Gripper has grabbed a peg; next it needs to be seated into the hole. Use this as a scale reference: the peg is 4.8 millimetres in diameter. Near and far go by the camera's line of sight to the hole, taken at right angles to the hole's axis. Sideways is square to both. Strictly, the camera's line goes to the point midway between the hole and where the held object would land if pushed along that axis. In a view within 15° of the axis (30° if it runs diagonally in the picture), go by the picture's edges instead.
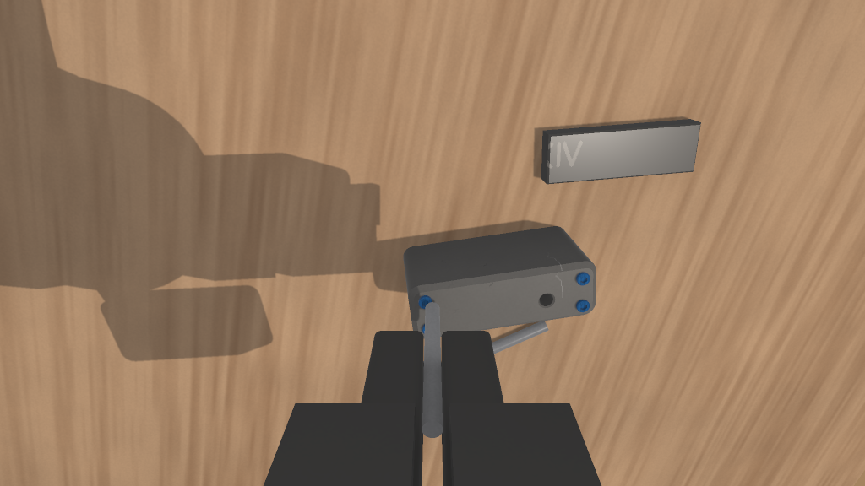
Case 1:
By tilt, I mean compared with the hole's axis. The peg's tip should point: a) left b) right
a

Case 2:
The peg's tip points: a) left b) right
b

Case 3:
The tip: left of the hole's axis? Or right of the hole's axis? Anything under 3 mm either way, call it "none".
Left

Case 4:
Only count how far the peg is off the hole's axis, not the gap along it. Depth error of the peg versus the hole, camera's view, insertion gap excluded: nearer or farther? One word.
nearer

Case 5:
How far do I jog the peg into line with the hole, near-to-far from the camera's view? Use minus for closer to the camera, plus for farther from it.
+15.3 mm

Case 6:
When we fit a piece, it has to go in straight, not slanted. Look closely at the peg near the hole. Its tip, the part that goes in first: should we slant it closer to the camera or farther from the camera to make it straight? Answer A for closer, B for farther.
A
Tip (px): [432, 308]
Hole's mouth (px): [546, 300]
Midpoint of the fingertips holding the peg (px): [432, 366]
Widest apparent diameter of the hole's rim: 15 px
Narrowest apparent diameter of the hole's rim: 12 px
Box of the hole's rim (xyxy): [539, 294, 553, 306]
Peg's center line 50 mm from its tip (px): [432, 404]
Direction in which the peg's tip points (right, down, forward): [0.00, -0.35, 0.94]
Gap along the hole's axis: 2.8 mm
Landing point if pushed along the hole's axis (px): [431, 304]
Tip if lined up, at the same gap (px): [549, 304]
